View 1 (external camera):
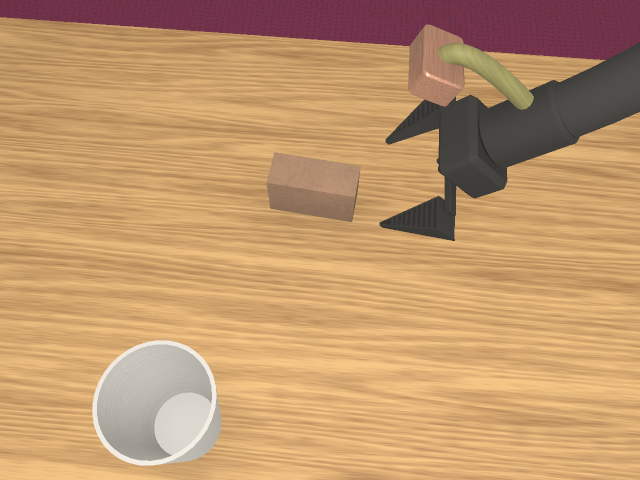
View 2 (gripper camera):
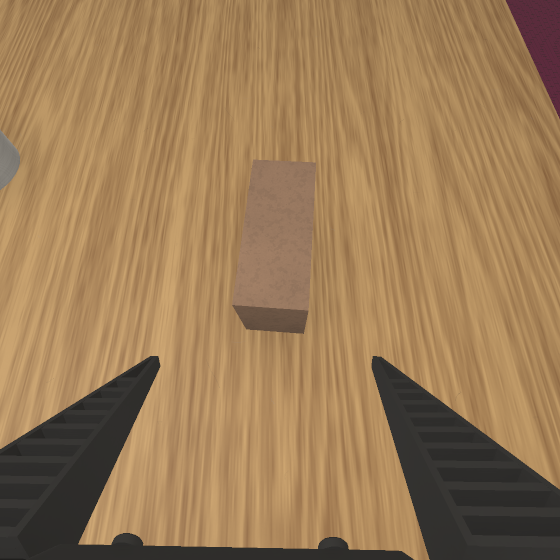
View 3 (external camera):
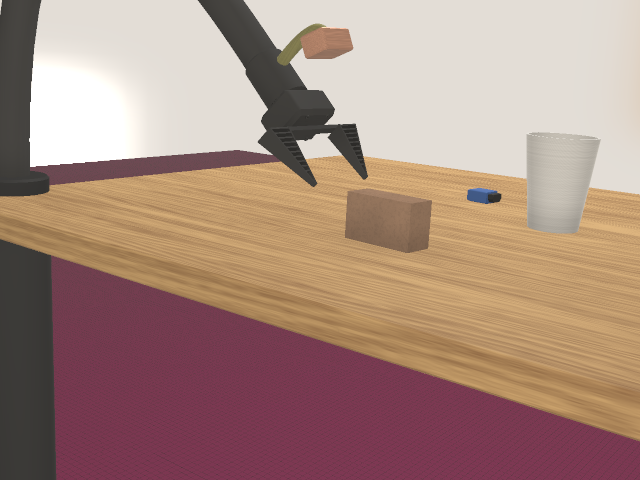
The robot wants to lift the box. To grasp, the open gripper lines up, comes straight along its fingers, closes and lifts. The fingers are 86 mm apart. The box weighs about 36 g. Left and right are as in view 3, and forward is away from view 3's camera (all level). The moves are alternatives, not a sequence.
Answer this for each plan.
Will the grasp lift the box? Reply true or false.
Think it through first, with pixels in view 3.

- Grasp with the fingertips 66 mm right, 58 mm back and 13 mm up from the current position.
Open fingertips: [385, 184] and [432, 177]
Their height above the table: 68 mm
Way in: clear.
Between the pads: nothing. They close 23 mm to the side of it.
Answer: false

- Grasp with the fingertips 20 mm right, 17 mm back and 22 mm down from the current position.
Open fingertips: [334, 209] and [382, 201]
Their height above the table: 33 mm
Way in: clear.
The fingers overlap it by 7 mm from their tips.
Width at the pads: 34 mm
Once gripped, the pads press on it head-on.
Weight: about 36 g
Center of mass: [387, 219]
The pads can hold that.
Answer: true
